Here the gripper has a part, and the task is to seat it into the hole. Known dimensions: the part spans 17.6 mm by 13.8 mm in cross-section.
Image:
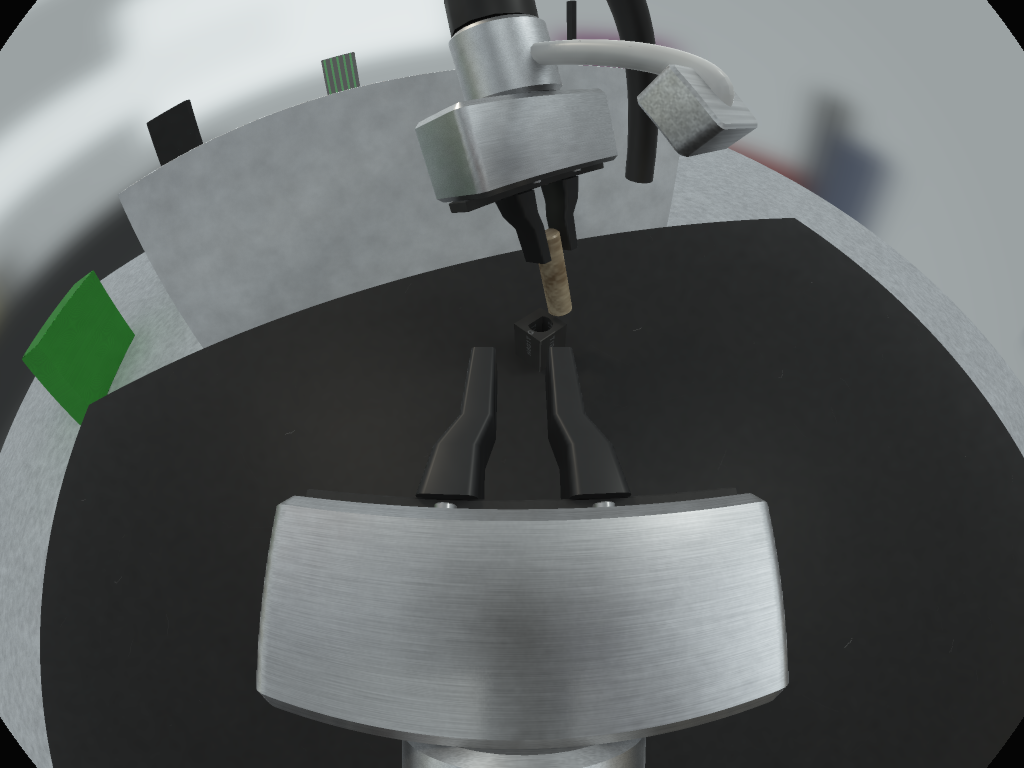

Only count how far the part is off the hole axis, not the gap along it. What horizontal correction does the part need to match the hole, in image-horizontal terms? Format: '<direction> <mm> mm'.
left 14.0 mm
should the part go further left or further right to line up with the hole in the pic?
further left
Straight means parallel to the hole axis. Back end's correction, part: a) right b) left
a
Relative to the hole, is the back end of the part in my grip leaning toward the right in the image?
No
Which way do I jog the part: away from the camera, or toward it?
toward
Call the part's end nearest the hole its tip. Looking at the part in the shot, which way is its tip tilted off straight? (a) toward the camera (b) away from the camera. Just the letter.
a
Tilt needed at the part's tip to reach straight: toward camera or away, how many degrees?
Away, 2.7°
